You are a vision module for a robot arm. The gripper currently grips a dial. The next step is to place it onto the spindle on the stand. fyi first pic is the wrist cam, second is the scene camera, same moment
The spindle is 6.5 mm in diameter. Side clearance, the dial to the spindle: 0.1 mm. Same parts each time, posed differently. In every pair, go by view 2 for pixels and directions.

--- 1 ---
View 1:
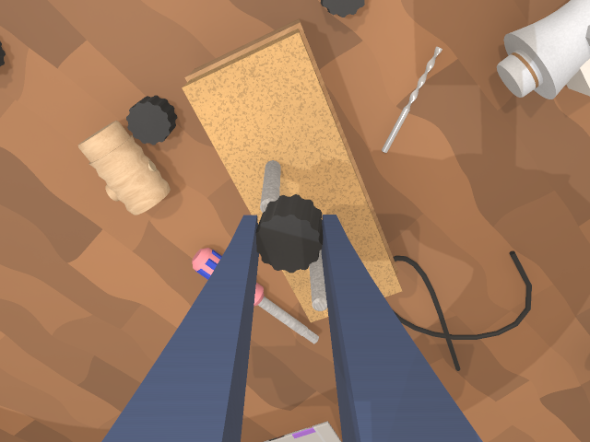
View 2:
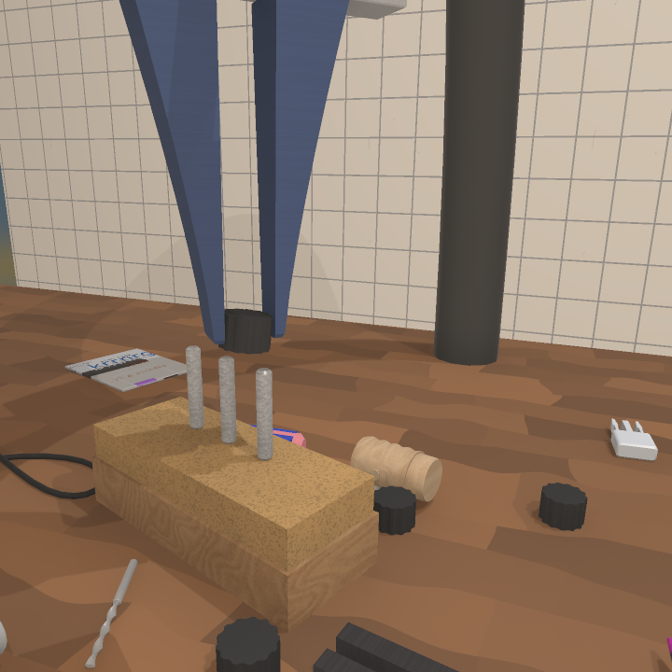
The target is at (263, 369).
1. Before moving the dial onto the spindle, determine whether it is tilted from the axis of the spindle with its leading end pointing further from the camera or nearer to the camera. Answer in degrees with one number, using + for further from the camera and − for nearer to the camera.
-2.6
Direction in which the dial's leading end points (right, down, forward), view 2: [-0.12, 0.97, 0.22]

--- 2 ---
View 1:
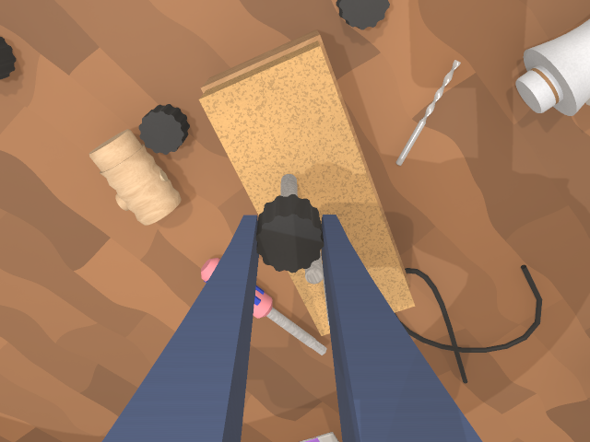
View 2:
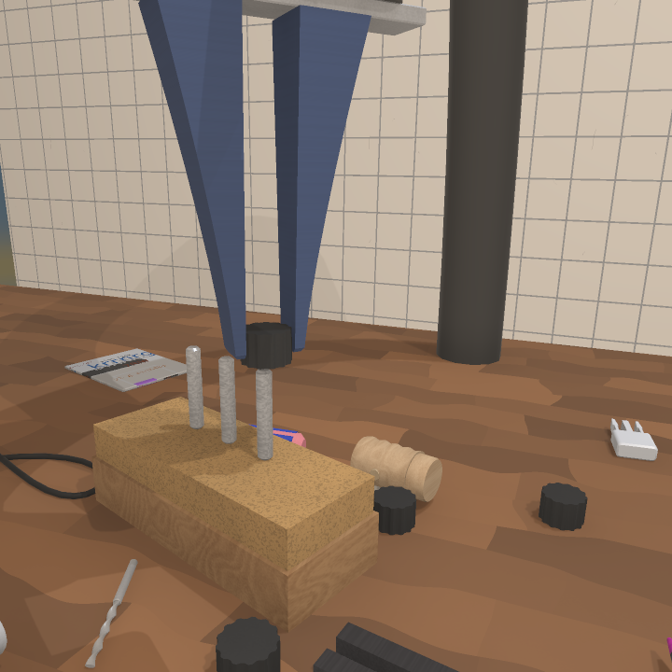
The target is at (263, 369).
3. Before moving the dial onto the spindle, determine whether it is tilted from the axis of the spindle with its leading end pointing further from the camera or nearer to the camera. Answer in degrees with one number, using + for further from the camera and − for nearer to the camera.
0.0
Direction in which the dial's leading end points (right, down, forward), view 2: [-0.02, 0.96, 0.28]

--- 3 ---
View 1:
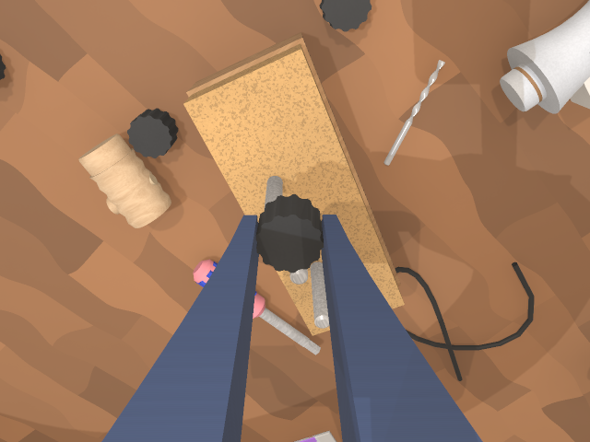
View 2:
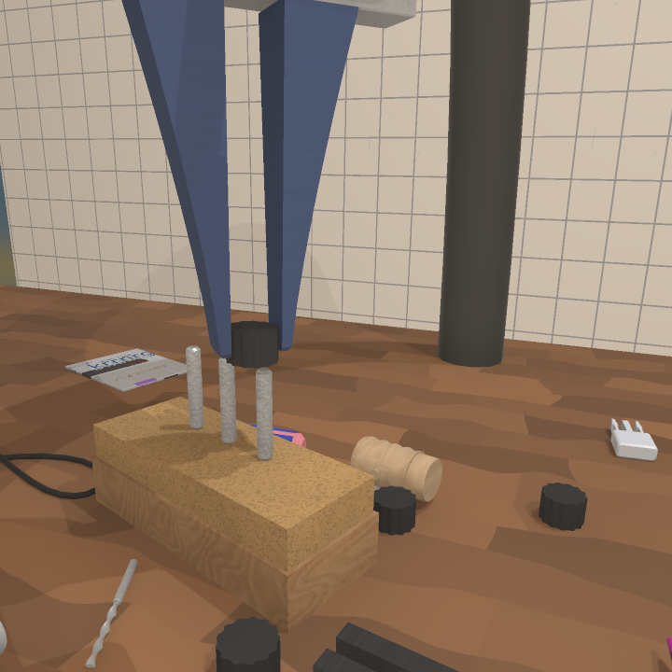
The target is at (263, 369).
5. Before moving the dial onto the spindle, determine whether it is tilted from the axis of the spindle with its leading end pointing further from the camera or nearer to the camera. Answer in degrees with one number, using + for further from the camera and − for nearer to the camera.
-1.1
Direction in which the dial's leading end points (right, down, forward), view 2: [-0.05, 0.97, 0.25]
